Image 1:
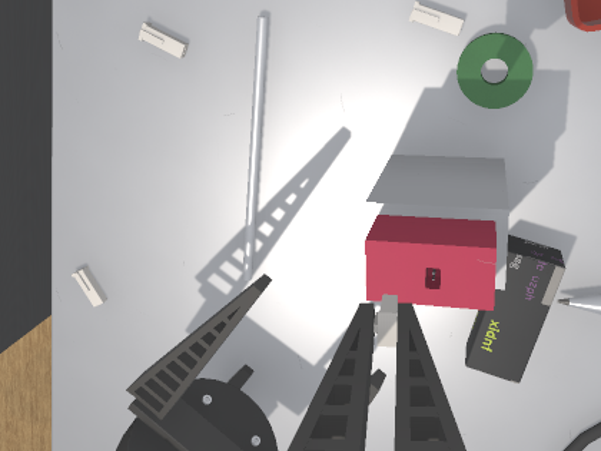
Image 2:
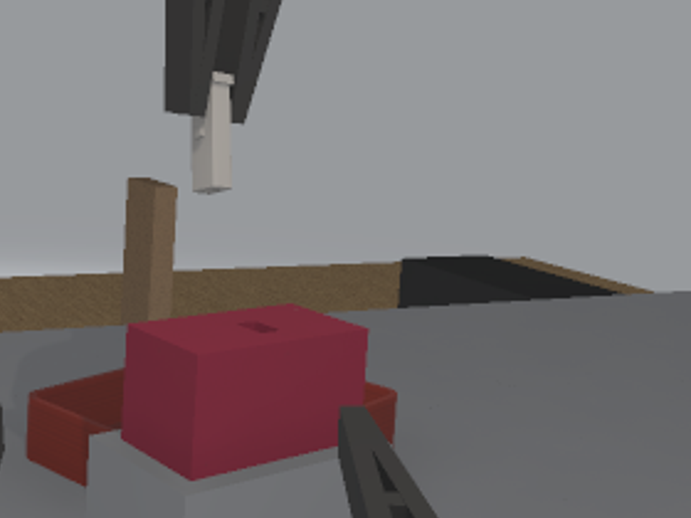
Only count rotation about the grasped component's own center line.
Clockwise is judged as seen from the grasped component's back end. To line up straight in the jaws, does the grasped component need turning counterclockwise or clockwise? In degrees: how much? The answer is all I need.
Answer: 2° counterclockwise

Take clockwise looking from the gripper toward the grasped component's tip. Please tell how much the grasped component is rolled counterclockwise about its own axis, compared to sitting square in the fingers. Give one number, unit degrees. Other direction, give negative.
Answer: -2
